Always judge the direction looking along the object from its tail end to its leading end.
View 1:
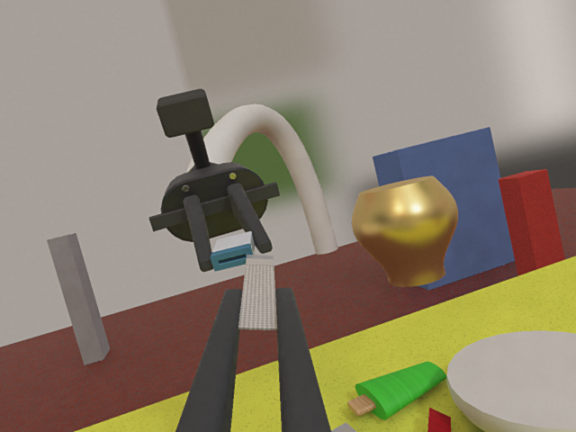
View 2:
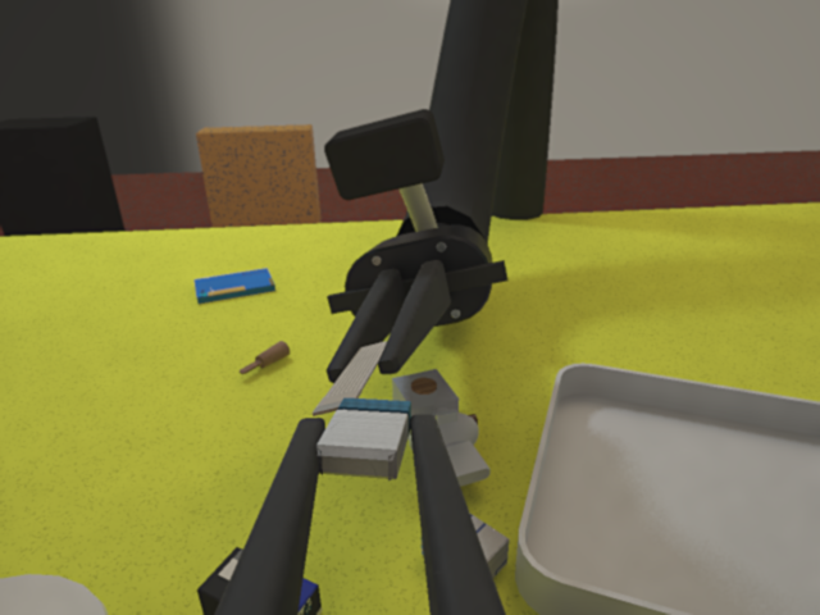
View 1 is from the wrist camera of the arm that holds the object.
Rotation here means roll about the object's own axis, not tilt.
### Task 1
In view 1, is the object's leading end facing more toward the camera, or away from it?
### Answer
Away
